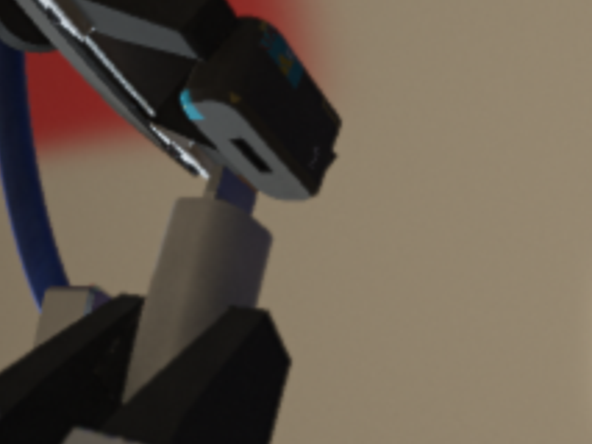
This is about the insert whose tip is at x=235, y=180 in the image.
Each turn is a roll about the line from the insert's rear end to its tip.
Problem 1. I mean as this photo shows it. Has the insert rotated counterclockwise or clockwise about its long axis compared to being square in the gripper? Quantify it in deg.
0°
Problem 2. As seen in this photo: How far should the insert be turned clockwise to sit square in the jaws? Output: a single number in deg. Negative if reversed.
0
